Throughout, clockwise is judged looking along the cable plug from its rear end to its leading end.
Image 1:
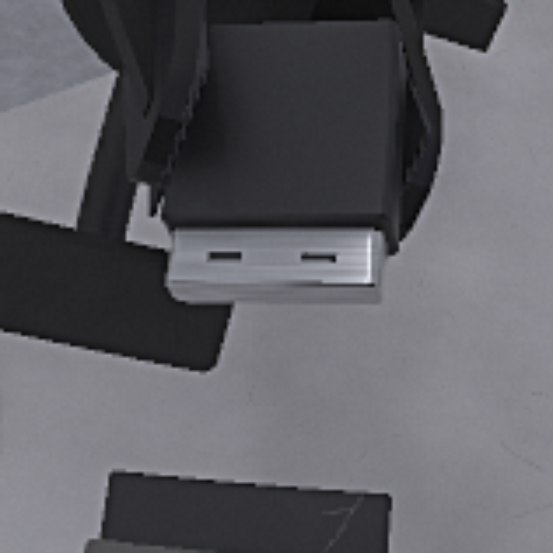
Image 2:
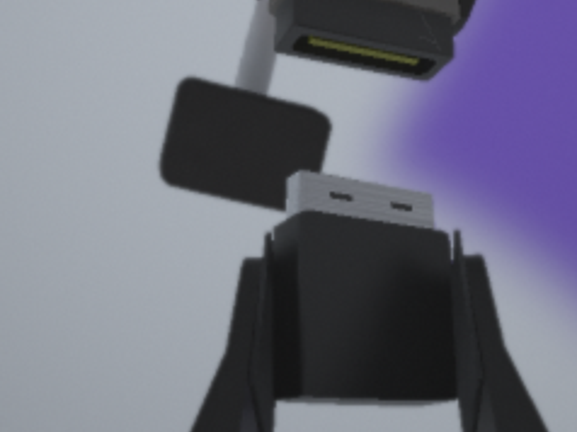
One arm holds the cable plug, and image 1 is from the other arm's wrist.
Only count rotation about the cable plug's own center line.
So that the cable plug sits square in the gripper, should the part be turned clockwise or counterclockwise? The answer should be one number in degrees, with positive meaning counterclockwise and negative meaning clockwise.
30
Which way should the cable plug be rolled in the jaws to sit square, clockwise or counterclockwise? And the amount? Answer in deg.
Counterclockwise, 30°
